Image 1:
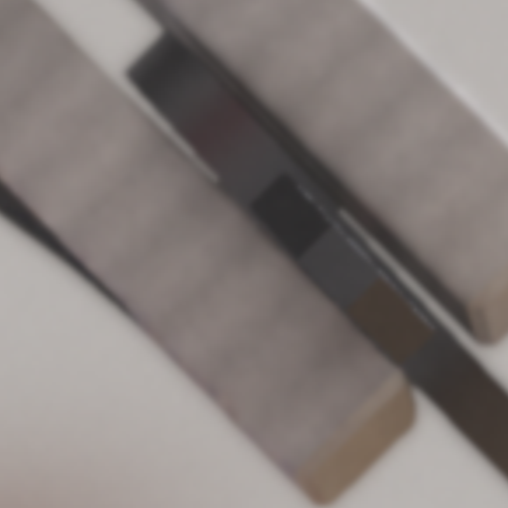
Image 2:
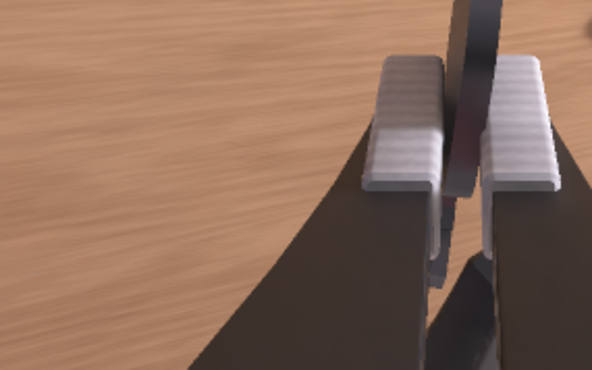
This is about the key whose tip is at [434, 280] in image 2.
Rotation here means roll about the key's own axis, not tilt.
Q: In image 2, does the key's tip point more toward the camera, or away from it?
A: Away
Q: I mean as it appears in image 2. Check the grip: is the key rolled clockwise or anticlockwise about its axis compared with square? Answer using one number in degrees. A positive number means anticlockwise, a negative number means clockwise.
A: 0
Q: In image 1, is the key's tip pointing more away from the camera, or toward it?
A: Toward
